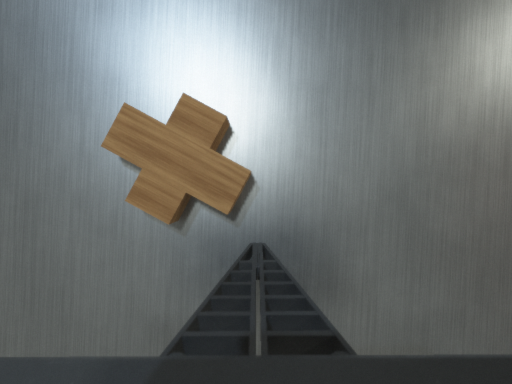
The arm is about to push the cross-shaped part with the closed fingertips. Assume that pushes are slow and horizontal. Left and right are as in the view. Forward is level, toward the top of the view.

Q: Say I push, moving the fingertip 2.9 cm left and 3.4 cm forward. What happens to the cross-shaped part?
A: It slides along with almost no turn.
